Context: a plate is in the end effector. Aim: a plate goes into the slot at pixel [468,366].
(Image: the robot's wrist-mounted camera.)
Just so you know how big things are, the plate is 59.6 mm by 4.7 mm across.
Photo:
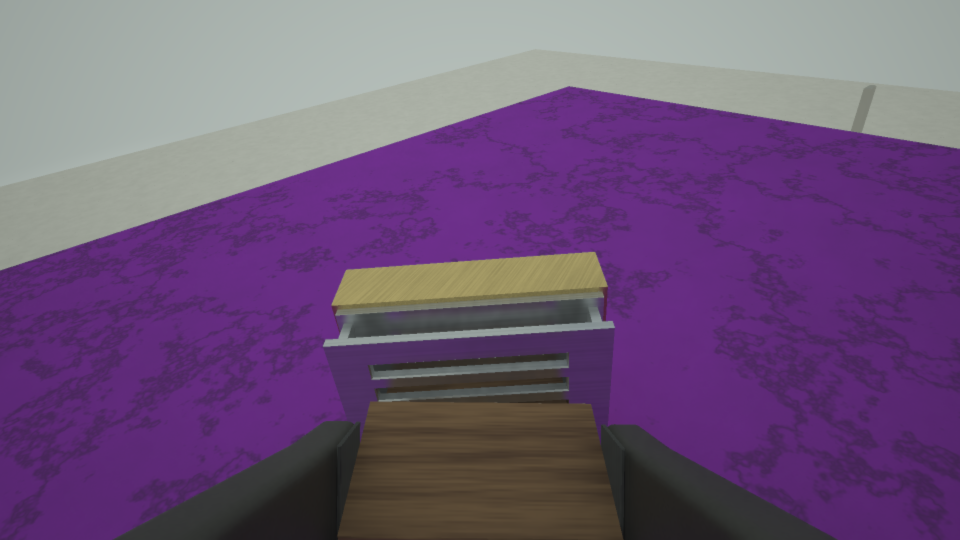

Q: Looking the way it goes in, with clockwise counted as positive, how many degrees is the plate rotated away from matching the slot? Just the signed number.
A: +6
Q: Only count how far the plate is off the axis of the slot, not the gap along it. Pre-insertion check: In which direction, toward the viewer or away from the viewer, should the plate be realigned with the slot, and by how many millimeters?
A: Away from the viewer, 1.7 mm
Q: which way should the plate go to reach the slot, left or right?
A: left
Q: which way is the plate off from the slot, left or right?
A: right
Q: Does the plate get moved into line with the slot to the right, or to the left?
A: left
